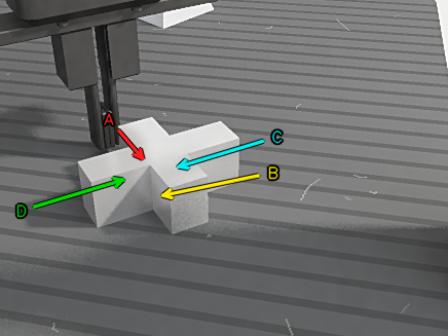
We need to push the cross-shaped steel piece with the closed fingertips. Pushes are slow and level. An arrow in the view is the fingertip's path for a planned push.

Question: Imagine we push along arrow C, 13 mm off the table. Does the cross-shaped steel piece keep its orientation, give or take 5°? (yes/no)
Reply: yes
